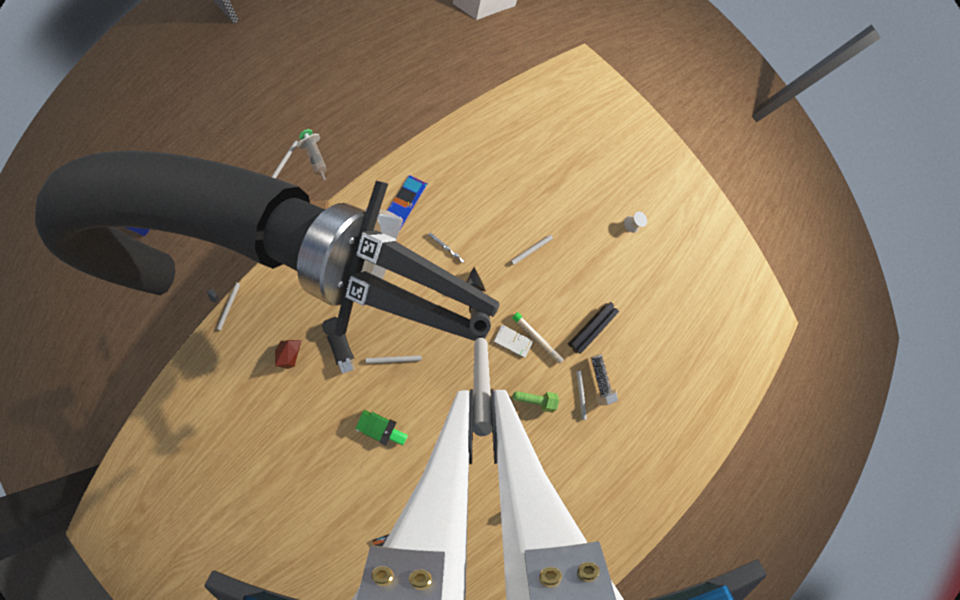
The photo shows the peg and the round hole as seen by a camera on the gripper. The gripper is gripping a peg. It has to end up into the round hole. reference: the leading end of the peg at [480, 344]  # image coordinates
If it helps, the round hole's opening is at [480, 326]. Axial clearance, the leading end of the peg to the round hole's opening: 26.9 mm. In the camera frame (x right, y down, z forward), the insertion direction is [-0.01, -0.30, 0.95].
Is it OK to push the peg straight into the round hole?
Yes. It's lined up and straight, so slide it straight in.
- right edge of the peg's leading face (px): [487, 343]
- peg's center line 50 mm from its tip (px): [481, 392]
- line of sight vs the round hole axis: 22 degrees
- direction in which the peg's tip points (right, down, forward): [-0.01, -0.30, 0.95]
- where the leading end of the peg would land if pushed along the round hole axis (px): [480, 326]
